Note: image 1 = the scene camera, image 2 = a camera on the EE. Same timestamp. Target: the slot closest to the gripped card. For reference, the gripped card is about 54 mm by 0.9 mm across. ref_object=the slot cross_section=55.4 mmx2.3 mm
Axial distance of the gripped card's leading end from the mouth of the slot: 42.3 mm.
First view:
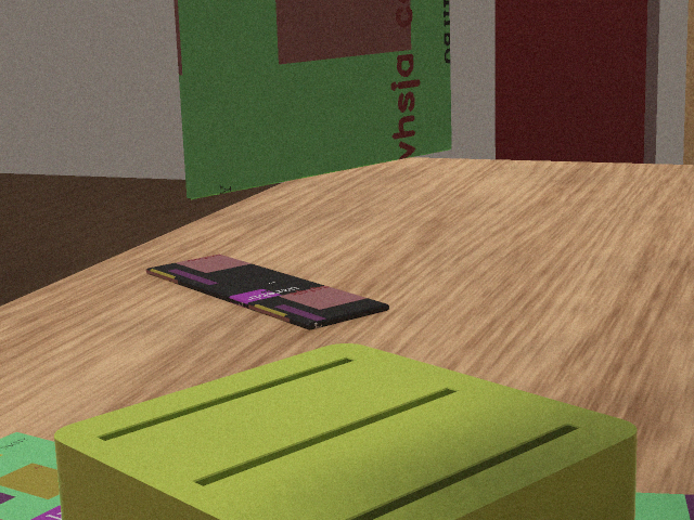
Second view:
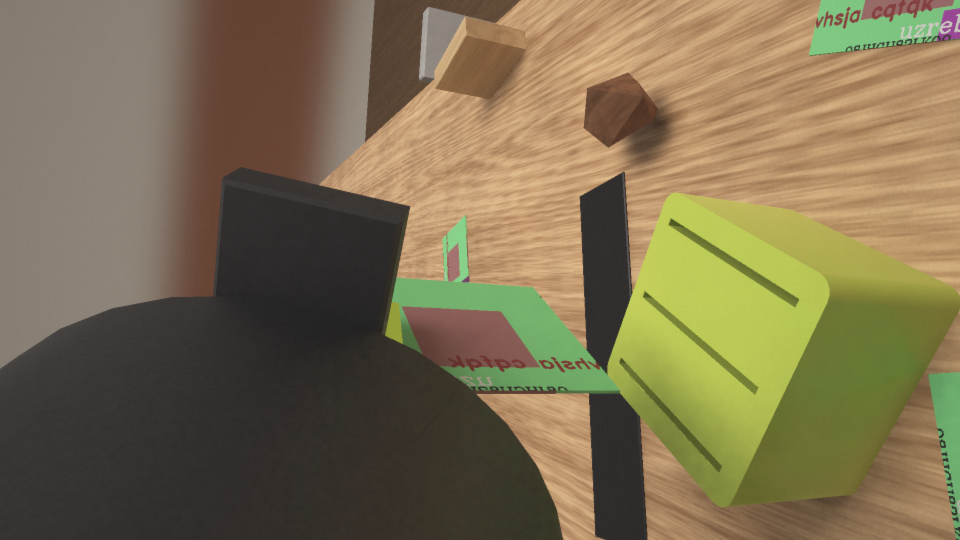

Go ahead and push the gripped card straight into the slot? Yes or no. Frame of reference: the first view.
Yes. It's lined up and straight, so slide it straight in.
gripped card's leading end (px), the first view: [331, 172]
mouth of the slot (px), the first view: [337, 431]
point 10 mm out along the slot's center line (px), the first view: [335, 373]
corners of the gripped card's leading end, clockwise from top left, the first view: [194, 197], [442, 150], [446, 150], [198, 198]
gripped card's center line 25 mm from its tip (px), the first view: [324, 7]
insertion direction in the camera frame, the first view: [0.03, 0.97, 0.23]
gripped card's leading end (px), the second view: [571, 333]
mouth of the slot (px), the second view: [692, 336]
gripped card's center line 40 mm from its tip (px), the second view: [430, 327]
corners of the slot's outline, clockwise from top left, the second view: [644, 291], [757, 387], [754, 395], [642, 297]
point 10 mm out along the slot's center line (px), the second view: [665, 335]
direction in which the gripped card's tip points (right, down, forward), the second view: [0.92, 0.07, 0.39]
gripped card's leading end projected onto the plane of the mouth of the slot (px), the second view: [694, 337]
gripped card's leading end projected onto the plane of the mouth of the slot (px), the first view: [340, 430]

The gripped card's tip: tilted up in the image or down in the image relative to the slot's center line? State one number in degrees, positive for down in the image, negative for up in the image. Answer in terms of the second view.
0
